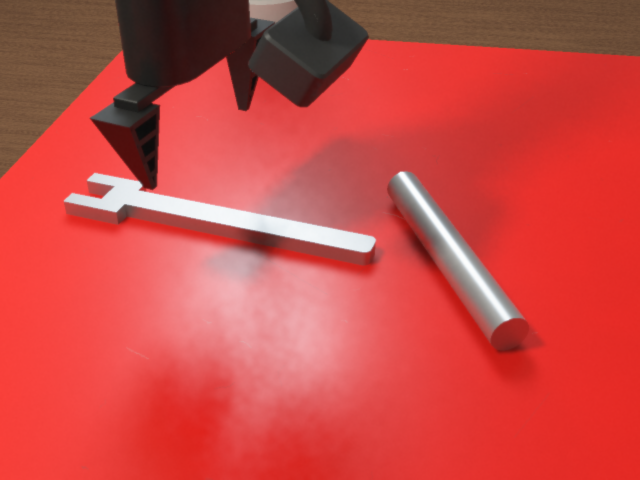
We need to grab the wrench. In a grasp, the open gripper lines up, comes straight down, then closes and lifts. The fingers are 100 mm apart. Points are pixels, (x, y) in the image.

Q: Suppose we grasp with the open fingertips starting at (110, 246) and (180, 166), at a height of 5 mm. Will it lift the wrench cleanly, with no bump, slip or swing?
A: Yes
